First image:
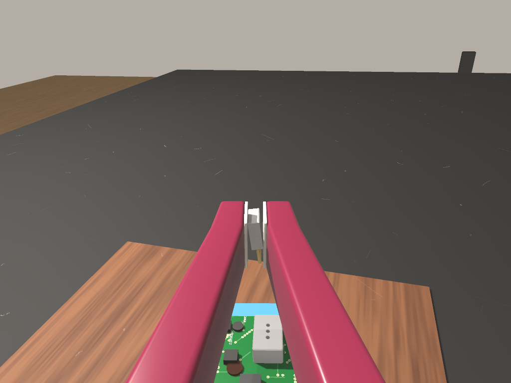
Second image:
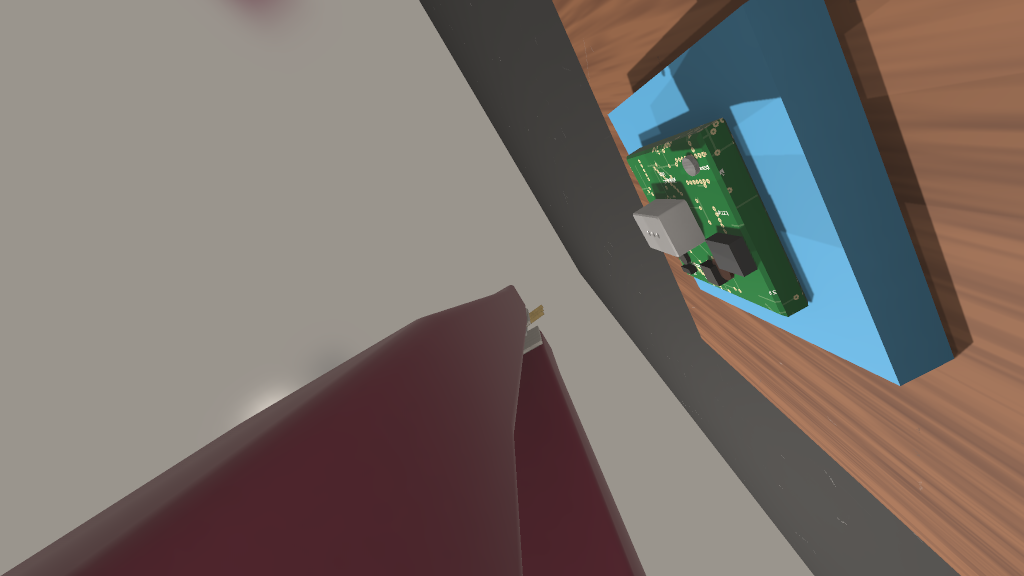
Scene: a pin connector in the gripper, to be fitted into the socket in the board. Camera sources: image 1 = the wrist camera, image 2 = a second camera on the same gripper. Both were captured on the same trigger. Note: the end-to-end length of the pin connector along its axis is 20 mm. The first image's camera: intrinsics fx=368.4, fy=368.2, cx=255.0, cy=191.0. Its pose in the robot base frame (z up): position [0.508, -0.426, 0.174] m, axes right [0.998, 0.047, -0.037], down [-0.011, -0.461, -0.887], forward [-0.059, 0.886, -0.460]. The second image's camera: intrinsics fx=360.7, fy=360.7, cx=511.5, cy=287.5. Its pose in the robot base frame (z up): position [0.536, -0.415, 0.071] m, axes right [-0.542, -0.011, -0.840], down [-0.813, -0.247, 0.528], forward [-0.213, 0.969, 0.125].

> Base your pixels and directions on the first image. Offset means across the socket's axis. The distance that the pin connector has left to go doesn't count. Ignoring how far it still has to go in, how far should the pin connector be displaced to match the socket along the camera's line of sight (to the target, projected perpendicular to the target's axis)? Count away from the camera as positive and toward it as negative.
-1.7 mm

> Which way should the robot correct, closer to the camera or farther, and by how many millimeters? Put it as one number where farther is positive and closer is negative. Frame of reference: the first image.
-1.7 mm
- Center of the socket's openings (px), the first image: (268, 331)
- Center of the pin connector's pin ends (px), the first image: (259, 257)
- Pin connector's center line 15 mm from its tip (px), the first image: (255, 226)
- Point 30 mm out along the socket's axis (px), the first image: (266, 279)
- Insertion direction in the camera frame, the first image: [0.04, 0.89, 0.46]
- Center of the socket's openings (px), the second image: (653, 234)
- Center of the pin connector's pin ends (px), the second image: (542, 309)
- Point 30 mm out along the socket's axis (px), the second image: (567, 287)
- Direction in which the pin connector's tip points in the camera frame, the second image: [0.79, -0.59, -0.18]
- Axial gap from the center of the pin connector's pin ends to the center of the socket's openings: 40.4 mm
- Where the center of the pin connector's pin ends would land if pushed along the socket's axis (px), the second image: (654, 240)
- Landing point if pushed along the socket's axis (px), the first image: (262, 328)

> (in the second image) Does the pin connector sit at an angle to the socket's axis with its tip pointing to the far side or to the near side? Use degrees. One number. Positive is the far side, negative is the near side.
-3.8

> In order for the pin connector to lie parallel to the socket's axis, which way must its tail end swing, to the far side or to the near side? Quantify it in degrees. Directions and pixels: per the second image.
Near side, 3.8 degrees
